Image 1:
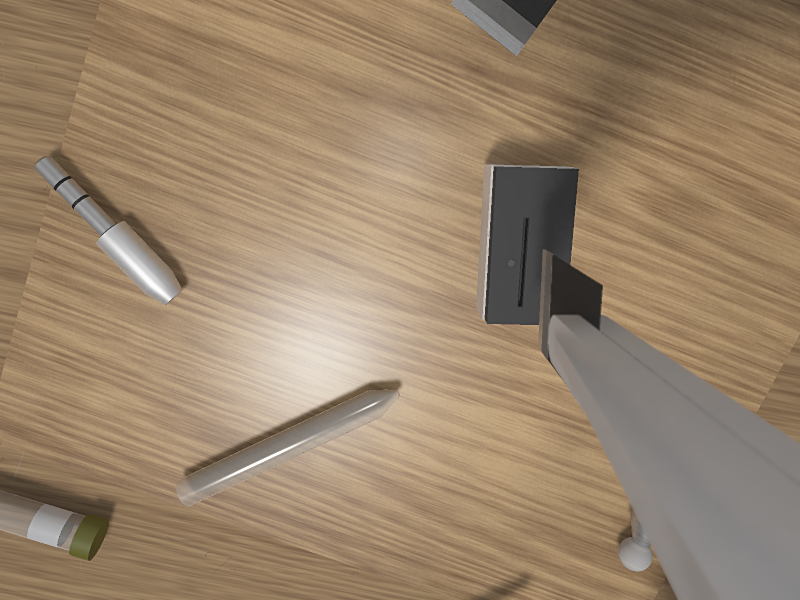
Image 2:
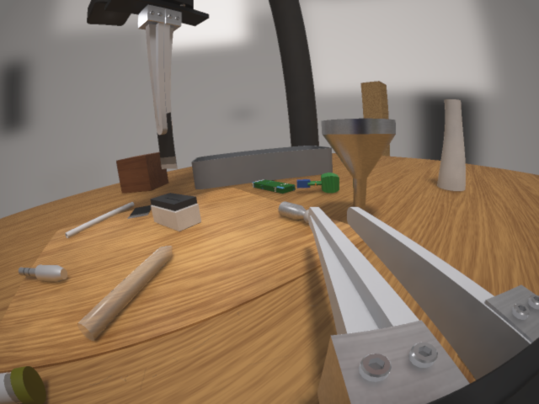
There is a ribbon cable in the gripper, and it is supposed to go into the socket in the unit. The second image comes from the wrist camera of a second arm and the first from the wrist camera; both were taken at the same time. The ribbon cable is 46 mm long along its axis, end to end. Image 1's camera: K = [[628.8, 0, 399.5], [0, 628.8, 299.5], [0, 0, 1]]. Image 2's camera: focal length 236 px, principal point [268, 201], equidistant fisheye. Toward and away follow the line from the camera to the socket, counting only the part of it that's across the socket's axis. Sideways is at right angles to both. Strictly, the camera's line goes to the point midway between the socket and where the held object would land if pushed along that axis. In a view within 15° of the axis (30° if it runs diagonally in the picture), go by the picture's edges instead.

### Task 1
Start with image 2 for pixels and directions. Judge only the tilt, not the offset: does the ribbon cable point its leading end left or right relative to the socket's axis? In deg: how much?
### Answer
0 degrees
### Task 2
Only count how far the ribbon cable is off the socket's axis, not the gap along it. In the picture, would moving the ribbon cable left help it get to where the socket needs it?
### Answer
Yes
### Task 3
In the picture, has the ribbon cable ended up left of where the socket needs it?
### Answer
No
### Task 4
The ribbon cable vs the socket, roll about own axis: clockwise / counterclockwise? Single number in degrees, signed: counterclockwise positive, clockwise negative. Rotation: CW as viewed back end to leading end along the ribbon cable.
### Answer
2
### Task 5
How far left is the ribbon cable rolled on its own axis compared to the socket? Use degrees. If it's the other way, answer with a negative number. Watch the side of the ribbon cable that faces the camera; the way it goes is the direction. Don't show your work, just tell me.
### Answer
-2
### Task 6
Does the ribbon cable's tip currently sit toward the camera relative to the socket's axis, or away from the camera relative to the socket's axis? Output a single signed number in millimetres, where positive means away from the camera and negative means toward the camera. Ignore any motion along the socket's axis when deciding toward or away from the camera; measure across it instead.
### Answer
-4.3
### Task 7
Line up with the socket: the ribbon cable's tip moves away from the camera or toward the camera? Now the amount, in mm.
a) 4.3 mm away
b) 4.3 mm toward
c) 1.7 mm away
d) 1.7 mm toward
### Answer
a
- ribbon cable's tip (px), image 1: [541, 298]
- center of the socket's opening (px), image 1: [523, 263]
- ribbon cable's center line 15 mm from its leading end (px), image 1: [555, 313]
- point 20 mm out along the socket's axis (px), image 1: [537, 275]
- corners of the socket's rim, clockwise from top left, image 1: [524, 218], [528, 218], [522, 306], [518, 306]
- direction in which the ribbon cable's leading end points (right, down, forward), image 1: [0.00, -0.22, 0.98]
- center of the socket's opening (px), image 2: [172, 199]
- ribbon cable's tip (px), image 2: [169, 168]
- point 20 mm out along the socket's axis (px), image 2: [168, 177]
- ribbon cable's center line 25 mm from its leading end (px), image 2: [165, 139]
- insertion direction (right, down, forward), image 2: [0.08, 0.96, 0.28]
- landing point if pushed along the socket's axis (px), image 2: [174, 199]
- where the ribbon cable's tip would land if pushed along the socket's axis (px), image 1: [521, 278]
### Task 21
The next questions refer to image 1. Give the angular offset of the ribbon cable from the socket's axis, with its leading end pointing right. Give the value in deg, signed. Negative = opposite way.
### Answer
0
